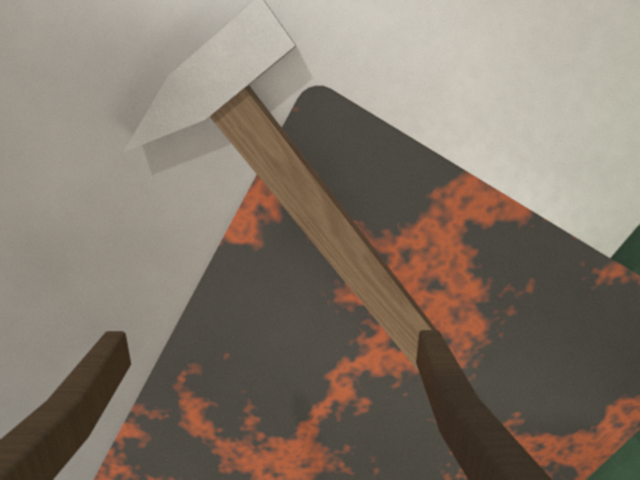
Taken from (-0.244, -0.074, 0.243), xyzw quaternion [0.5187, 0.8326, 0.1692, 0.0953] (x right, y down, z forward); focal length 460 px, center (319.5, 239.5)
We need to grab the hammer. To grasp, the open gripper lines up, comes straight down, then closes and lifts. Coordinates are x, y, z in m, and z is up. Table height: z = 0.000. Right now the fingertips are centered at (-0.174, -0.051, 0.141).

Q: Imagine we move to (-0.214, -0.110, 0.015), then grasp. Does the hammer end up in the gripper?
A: Yes

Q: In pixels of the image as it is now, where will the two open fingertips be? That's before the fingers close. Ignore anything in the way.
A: (131, 76) and (294, 77)

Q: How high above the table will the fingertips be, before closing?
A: 0.015 m

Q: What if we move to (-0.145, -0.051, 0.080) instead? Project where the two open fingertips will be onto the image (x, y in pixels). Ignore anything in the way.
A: (162, 313) and (348, 312)

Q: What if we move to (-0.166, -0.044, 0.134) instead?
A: (153, 363) and (418, 362)

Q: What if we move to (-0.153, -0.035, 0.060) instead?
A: (214, 289) and (384, 289)

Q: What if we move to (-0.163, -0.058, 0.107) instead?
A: (137, 304) and (362, 303)

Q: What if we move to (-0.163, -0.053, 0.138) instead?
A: (114, 370) and (388, 369)

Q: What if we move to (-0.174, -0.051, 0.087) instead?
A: (182, 261) and (386, 260)

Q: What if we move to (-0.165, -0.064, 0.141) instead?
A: (69, 357) and (357, 356)

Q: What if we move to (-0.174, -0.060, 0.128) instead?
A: (117, 309) and (381, 308)
